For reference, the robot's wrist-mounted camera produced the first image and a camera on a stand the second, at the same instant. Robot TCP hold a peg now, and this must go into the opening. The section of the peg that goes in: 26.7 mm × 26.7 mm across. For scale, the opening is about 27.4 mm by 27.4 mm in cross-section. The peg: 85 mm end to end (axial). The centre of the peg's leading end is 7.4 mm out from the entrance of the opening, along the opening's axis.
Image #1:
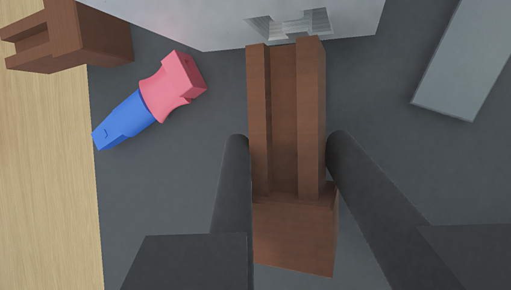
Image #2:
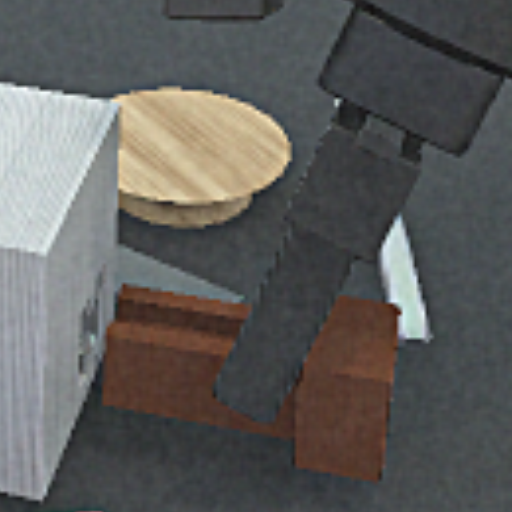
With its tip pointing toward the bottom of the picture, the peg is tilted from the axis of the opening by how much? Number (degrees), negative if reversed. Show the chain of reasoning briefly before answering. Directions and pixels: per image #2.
Tip at [112, 343]
50 mm back along its center line: [274, 372]
If it were straight, that would be at [273, 376]
The difference has a component of 4.1 px toward the top of the picture
At about 3.36 px/mm, that's 4.1 / 3.36 = 1.2 mm
Its tail end leans asin(1.2 / 50) = 1° that way, so its tip points toward the bottom of the picture
Final answer: 1
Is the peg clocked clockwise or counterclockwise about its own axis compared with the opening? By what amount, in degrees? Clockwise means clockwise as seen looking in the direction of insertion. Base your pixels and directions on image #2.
1 deg counterclockwise
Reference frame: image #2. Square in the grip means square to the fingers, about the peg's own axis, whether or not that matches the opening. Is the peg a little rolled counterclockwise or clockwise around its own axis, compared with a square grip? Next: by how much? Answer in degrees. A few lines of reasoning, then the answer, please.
Across its tip, its midline runs from [111, 377] to [113, 308]
Square in the fingers, that would run from [108, 385] to [116, 301]
So it's rolled about 22° counterclockwise
Final answer: 22 deg counterclockwise
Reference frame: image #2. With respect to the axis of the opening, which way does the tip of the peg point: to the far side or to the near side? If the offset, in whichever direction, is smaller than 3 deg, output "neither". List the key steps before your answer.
If it were straight, the peg would be seen about 80° from end-on
It's seen about 82° from end-on
Its tail end leans 82 - 80 = 2° to the far side, so its tip points to the near side
Final answer: neither
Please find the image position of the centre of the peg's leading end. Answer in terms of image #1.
[288, 48]
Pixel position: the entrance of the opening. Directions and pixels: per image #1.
[292, 27]
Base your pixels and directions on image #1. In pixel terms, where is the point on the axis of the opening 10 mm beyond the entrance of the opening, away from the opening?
[291, 53]
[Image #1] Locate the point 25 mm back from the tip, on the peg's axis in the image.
[289, 110]
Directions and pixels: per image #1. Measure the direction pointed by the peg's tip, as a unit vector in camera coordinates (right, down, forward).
[-0.04, -0.99, -0.12]
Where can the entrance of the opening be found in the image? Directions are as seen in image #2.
[91, 328]
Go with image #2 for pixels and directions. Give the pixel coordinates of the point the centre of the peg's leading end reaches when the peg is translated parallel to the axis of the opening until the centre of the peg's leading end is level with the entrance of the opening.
[89, 338]
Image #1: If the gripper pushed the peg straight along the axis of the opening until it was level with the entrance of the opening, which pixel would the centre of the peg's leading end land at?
[288, 29]
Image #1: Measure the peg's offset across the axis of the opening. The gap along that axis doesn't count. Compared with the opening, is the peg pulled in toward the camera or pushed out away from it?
Pushed out
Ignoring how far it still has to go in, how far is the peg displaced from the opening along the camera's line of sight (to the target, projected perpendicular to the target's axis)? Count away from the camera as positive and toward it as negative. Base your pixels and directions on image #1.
+3.1 mm
